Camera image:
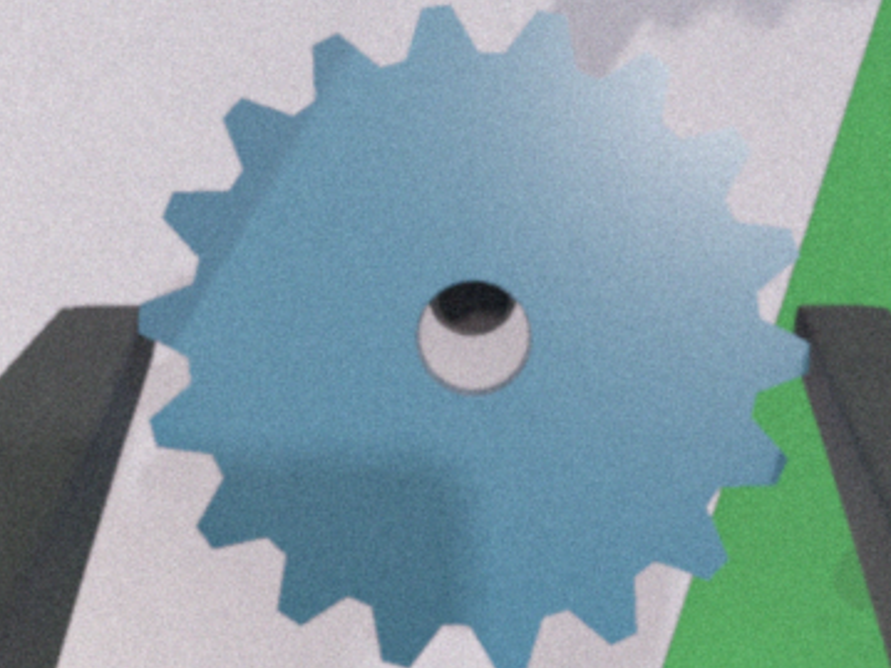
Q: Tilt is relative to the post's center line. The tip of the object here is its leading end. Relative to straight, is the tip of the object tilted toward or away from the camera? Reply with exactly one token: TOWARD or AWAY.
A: AWAY
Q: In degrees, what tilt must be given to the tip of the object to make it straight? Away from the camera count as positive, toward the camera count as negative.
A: -19°
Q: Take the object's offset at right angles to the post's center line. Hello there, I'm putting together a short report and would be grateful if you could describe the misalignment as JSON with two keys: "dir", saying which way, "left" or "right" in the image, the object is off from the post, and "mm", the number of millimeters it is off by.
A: {"dir": "left", "mm": 0.7}
